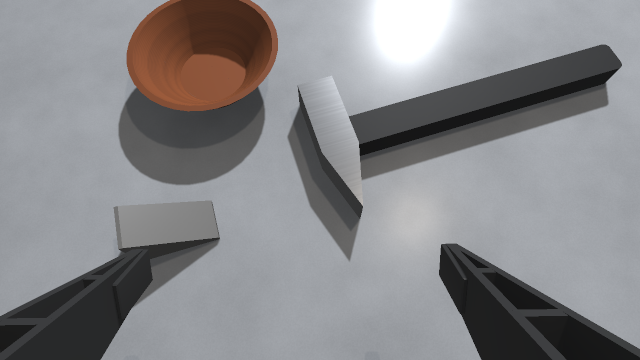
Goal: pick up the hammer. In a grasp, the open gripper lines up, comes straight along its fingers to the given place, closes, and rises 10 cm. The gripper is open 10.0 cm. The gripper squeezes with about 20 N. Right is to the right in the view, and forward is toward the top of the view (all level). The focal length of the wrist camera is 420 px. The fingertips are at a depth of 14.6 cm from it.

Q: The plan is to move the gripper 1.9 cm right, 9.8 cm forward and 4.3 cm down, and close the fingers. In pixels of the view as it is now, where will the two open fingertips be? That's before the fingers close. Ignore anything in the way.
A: (247, 97) and (435, 93)

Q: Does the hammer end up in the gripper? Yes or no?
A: No

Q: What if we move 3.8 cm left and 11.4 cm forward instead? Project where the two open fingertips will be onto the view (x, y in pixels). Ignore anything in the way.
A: (107, 15) and (326, 10)

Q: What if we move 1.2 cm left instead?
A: (117, 264) and (405, 259)

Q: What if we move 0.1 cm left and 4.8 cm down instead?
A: (189, 286) and (411, 283)

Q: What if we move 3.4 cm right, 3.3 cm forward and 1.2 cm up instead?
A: (249, 162) and (534, 157)
